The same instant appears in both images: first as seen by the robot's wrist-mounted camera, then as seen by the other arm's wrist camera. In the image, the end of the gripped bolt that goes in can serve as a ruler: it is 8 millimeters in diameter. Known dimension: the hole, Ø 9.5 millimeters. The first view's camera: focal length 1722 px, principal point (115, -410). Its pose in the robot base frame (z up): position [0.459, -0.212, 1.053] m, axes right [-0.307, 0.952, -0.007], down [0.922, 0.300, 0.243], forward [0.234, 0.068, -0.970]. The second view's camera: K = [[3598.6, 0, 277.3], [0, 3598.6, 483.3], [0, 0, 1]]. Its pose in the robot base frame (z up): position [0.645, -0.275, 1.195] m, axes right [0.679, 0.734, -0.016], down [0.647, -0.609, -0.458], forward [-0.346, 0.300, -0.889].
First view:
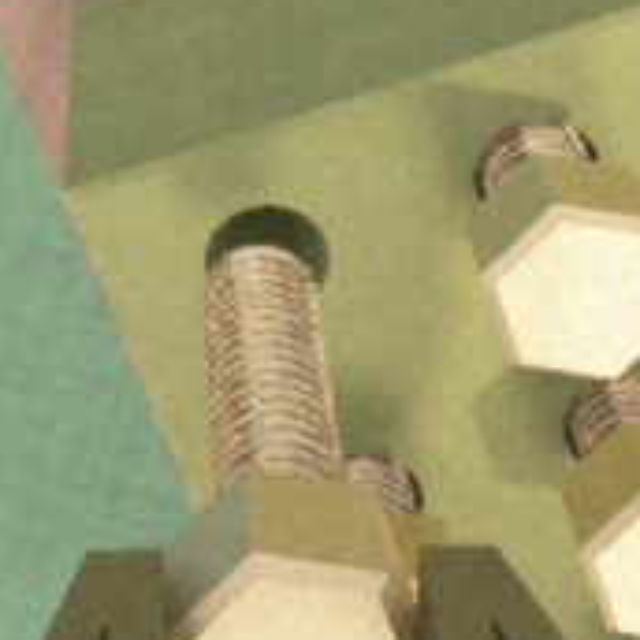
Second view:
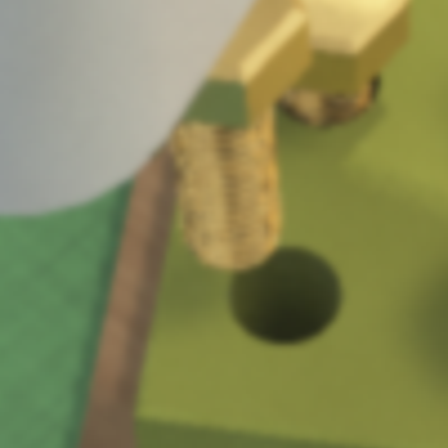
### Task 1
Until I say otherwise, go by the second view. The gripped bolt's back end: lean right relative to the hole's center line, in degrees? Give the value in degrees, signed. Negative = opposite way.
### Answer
-1

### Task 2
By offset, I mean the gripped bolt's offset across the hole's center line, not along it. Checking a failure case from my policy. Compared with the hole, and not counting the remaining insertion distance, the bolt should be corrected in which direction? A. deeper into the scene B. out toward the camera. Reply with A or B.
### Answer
B
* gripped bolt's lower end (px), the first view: (258, 291)
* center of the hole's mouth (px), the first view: (267, 260)
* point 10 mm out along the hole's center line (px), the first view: (278, 348)
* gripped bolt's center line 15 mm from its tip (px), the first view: (274, 442)
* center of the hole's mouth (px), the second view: (284, 294)
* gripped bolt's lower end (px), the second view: (232, 230)
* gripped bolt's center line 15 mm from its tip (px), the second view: (222, 128)
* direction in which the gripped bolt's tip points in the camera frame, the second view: [0.04, 0.46, 0.89]
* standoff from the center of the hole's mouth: 9.1 mm
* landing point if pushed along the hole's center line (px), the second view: (235, 287)
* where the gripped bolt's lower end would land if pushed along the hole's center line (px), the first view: (249, 214)
